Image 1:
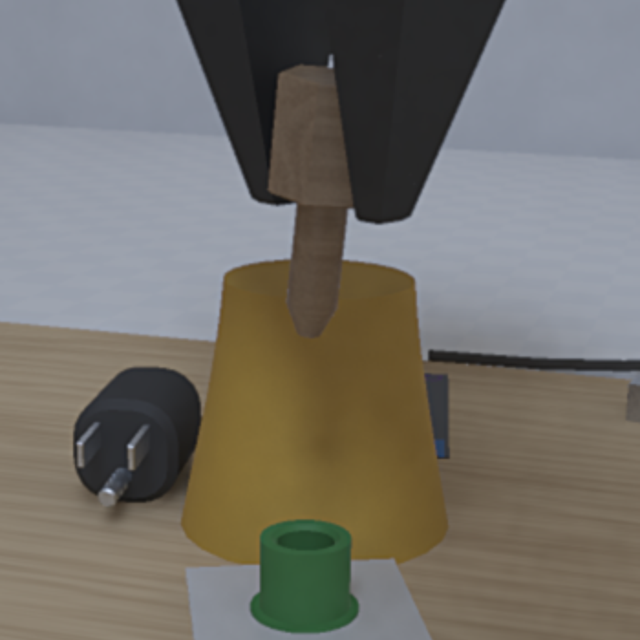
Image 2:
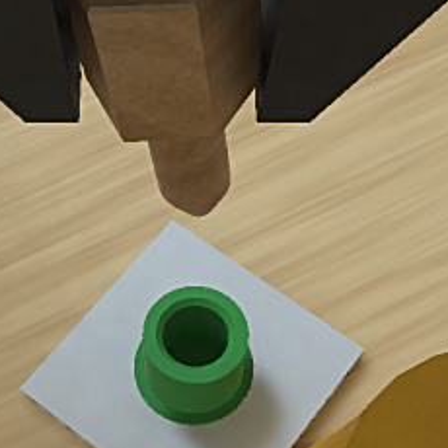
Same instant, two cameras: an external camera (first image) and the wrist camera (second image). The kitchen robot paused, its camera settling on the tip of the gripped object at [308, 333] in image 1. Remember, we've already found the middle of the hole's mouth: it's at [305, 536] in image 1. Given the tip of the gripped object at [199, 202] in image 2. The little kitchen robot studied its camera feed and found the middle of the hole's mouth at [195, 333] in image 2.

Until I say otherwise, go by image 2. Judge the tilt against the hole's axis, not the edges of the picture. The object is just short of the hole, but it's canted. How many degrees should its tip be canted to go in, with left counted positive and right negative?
+7°

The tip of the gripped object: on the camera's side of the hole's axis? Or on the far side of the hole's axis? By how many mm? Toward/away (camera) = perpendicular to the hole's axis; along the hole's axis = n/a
far side, 1 mm

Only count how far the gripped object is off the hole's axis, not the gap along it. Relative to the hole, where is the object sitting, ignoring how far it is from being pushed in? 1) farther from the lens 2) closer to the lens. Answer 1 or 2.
1

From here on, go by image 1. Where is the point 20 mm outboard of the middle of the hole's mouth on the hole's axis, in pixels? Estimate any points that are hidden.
[307, 447]

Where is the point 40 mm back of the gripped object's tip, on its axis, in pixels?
[330, 136]

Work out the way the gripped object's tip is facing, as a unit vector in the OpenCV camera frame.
[-0.11, 0.92, 0.38]

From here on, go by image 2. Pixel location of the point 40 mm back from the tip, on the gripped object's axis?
[162, 14]

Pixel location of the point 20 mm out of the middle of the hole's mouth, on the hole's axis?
[198, 283]

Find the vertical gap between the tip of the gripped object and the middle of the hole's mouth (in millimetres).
44 mm

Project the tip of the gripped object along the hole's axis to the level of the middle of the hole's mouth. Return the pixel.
[192, 329]

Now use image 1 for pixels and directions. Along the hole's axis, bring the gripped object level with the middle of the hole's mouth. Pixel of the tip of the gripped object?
[305, 538]
